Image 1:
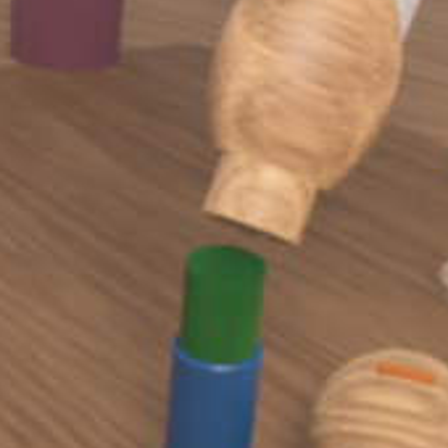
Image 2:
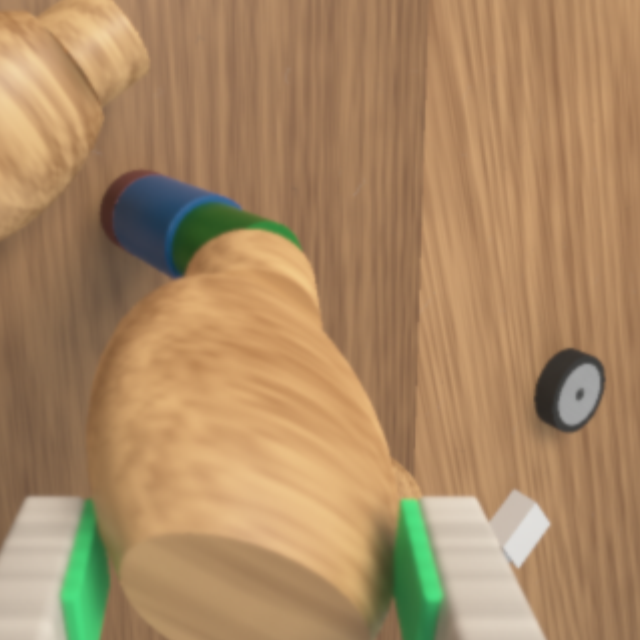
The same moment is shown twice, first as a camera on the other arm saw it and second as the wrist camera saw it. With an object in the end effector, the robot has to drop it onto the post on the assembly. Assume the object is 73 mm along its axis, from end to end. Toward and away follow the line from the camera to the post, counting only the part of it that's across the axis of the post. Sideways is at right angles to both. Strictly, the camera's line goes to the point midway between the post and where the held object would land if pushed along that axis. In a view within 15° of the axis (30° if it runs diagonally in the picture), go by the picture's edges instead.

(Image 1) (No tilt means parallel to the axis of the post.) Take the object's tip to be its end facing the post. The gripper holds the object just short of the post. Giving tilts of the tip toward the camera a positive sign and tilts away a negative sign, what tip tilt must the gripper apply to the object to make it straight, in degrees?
-30°

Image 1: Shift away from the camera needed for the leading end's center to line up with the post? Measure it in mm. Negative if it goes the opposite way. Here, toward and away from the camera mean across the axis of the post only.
-5.9

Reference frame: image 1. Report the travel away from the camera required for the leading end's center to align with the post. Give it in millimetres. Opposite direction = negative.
-5.9

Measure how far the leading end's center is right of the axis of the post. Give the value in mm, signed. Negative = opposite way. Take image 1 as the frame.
5.1
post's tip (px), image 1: [226, 262]
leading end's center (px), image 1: [249, 229]
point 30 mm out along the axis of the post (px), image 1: [237, 154]
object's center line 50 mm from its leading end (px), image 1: [312, 55]
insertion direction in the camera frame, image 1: [-0.10, 0.93, 0.36]
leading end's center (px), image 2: [249, 288]
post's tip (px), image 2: [263, 268]
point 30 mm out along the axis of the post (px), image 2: [350, 309]
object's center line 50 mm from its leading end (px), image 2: [248, 463]
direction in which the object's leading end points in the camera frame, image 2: [0.00, -0.41, 0.91]
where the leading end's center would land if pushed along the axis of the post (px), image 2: [231, 278]
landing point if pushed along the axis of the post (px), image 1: [246, 254]
